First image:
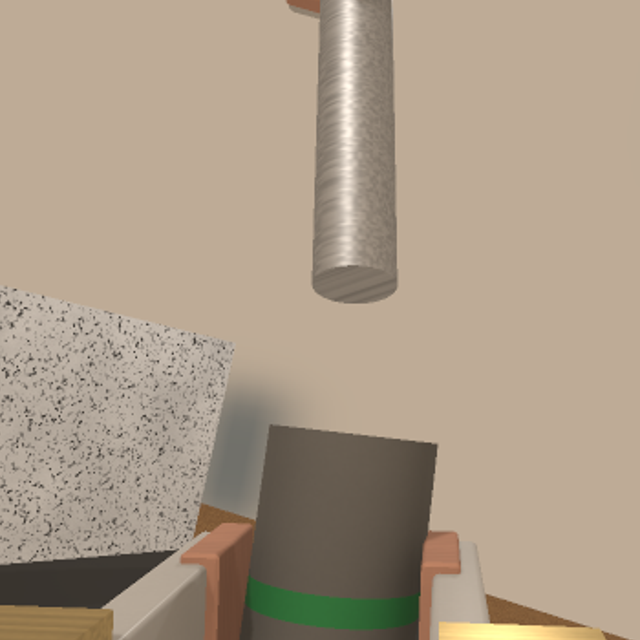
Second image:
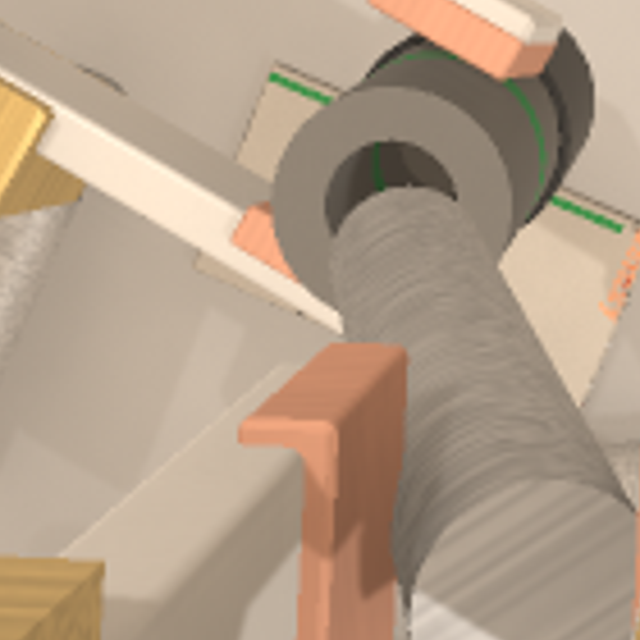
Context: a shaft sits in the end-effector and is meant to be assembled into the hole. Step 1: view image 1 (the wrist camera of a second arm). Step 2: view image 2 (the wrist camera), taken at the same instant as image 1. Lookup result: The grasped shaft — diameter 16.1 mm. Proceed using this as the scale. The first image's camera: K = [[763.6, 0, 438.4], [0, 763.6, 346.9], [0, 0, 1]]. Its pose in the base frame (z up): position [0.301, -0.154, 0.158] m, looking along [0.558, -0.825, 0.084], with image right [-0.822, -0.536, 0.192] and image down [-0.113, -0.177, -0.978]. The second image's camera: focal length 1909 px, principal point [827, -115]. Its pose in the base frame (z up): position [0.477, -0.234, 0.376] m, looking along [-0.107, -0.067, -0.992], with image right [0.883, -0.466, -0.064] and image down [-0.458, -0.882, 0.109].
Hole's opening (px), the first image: [354, 434]
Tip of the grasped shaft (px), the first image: [355, 285]
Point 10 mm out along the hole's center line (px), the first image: [361, 377]
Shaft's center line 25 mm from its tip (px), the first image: [355, 174]
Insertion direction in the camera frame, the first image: [-0.11, 0.99, -0.12]
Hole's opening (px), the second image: [391, 206]
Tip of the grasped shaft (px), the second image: [406, 259]
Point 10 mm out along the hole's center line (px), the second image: [372, 225]
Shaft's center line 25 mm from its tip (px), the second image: [430, 323]
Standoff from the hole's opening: 27.6 mm
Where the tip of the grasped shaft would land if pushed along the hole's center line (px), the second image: [454, 202]
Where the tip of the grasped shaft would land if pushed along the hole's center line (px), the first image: [335, 431]
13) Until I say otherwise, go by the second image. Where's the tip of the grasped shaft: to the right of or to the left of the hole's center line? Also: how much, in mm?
7.7 mm right
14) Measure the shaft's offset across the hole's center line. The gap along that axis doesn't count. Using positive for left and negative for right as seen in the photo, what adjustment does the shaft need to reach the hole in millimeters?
+7.7 mm
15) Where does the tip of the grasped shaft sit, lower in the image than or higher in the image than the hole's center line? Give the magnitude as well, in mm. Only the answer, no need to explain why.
0.5 mm higher
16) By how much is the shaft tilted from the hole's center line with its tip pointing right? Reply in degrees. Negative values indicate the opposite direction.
-17.2
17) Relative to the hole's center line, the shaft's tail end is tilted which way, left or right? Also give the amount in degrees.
17.2 degrees right
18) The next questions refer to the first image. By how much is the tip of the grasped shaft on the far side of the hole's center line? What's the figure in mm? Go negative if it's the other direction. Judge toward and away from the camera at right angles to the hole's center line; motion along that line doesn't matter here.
6.9
